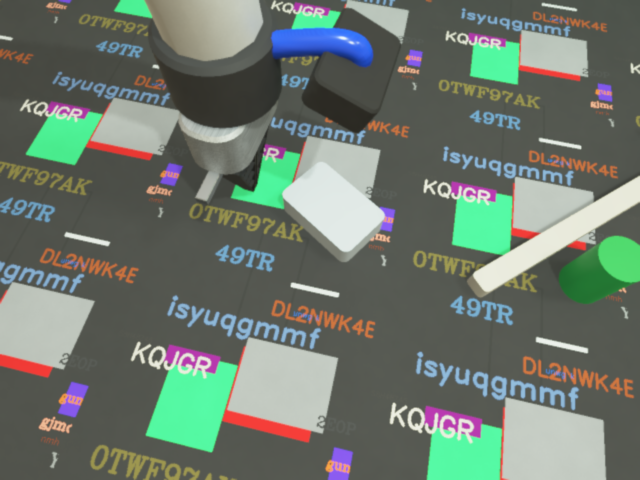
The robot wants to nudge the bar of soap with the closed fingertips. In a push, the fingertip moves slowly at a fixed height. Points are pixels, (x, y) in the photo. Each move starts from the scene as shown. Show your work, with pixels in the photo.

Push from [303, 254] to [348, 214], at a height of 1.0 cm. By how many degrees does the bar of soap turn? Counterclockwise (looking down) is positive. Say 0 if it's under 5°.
Center of mass: [332, 211]
Looking along the push, its line passes 1.2 cm right of the center of mass.
Pushing on the right turns it counterclockwise.
Answer: 39

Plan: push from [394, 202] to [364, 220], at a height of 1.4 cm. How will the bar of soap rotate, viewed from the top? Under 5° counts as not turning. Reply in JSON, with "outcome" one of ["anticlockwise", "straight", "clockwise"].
Center of mass: [332, 211]
Looking along the push, its line passes 2.3 cm left of the center of mass.
Pushing on the left turns it clockwise.
Answer: {"outcome": "clockwise"}

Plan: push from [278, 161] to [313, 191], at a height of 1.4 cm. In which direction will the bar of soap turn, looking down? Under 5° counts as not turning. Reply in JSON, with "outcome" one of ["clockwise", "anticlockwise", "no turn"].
Center of mass: [332, 211]
Looking along the push, its line passes 0.1 cm left of the center of mass.
That leaves almost no lever to turn it.
Answer: {"outcome": "no turn"}

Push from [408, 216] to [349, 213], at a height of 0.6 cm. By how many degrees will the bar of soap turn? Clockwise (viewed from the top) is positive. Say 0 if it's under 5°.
Center of mass: [332, 211]
Looking along the push, its line passes 0.1 cm right of the center of mass.
The fingertip meets that side 48° from head-on, so it slides along it, and the force ends up left of the center of mass.
That turns it clockwise.
Answer: 10

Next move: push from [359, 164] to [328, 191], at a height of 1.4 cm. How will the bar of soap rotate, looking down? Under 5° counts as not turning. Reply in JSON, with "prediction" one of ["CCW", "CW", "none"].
Center of mass: [332, 211]
Looking along the push, its line passes 1.6 cm right of the center of mass.
Pushing on the right turns it counterclockwise.
Answer: {"prediction": "CCW"}

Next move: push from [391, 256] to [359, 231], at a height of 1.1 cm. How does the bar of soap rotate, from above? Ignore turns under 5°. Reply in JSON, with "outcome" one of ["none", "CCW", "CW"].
Center of mass: [332, 211]
The line of the push goes through the center of mass.
That leaves almost no lever to turn it.
Answer: {"outcome": "none"}

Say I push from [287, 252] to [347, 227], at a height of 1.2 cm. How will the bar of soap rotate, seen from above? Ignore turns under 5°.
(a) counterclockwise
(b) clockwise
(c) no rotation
Center of mass: [332, 211]
Looking along the push, its line passes 2.0 cm right of the center of mass.
Pushing on the right turns it counterclockwise.
Answer: a

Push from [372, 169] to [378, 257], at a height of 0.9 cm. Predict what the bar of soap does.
Center of mass: [332, 211]
Looking along the push, its line passes 3.8 cm left of the center of mass.
Pushing on the left turns it clockwise.
Answer: It slides, and turns clockwise by about 25° (seen from above).
